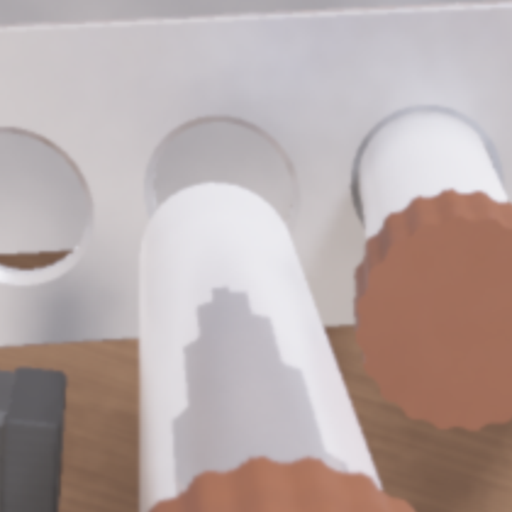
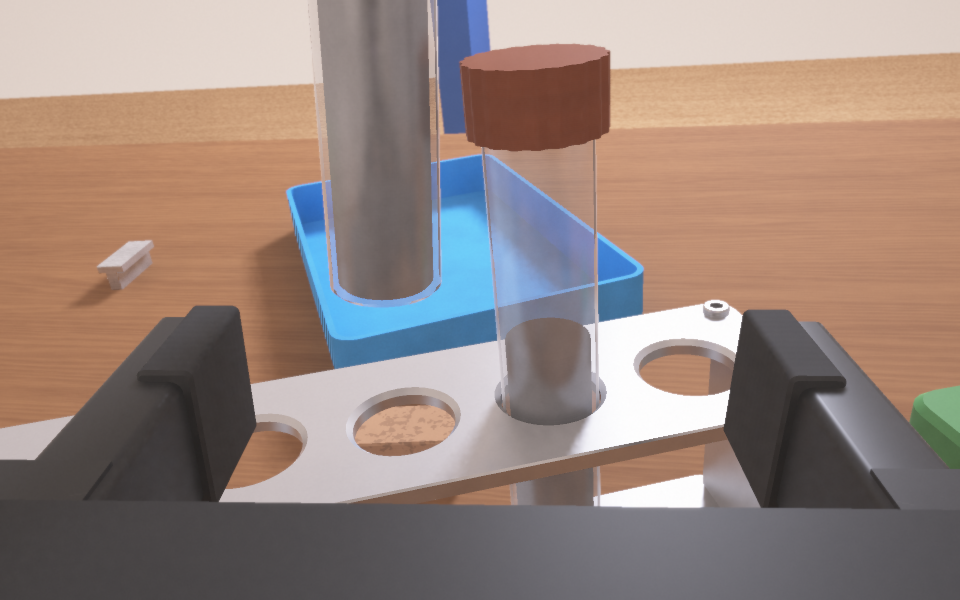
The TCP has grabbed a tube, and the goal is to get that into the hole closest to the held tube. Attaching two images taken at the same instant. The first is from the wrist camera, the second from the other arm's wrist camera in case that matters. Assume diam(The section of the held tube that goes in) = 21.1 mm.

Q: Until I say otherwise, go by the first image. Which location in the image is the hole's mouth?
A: [222, 196]

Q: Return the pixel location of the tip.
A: [217, 259]

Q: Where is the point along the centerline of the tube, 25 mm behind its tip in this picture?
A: [226, 307]

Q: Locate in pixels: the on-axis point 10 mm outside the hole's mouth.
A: [219, 212]

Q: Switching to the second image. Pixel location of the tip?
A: [386, 287]

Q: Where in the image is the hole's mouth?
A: [403, 419]

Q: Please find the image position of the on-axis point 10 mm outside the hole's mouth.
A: [397, 379]

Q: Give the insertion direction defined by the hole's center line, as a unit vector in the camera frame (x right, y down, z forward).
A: [0.08, 0.89, 0.45]

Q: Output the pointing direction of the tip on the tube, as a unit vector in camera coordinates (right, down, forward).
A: [-0.01, 0.92, 0.40]

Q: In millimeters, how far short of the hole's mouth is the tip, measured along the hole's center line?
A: 31.5 mm

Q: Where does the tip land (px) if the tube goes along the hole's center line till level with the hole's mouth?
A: [407, 421]

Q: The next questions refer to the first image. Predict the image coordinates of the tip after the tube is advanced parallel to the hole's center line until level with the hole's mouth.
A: [228, 202]

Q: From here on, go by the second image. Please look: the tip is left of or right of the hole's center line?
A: Right

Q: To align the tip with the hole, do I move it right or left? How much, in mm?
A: 0.7 mm left

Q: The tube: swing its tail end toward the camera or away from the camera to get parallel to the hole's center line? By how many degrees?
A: 2° toward

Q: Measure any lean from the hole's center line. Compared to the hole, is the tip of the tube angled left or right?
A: Left.

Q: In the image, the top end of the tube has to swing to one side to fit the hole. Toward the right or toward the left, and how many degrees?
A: Toward the left, 6°

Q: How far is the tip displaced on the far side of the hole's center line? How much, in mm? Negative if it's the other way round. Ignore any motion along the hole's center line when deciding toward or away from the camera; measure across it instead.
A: -1.0

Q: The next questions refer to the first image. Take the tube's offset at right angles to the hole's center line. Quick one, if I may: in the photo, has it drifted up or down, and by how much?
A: Down, 1.0 mm

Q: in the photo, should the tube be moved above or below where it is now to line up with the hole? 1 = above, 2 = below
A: 1
